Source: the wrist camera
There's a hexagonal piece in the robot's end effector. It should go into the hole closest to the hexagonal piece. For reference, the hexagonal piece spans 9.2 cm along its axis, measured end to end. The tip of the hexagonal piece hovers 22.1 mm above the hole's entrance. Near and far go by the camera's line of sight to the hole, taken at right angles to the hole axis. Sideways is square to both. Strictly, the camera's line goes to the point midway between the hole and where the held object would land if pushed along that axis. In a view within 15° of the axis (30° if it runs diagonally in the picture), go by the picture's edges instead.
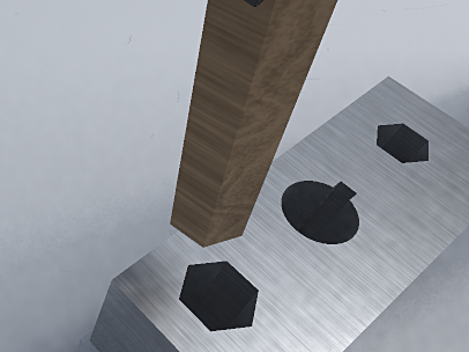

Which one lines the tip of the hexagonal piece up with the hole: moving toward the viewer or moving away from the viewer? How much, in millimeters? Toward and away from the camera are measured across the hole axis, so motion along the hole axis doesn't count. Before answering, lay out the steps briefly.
Leading end at [207, 212], hole at [219, 294]
Gap along the axis ≈ 22.1 mm
Pushed straight in, it lands at [182, 259]
Its miss has a component of 11.0 px away from the viewer
Scale that way ≈ 3.24 px/mm
Offset = 11.0 / 3.24 = 3.4 mm
Final answer: toward, 3.4 mm
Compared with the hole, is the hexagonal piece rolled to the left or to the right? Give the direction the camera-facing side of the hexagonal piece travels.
right
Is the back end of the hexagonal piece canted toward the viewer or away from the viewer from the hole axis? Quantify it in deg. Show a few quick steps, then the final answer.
Leading end at [207, 212]
50 mm back along its center line: [250, 56]
If it were straight, that would be at [303, 40]
The difference has a component of 32.6 px toward the viewer
At about 4.06 px/mm, that's 32.6 / 4.06 = 8.0 mm
Its back end leans asin(8.0 / 50) = 9° that way, so its leading end points away from the viewer
Final answer: toward, 9°
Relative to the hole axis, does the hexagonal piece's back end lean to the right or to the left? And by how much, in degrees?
left, 6°
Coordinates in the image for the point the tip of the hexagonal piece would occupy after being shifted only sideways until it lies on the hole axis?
[251, 251]
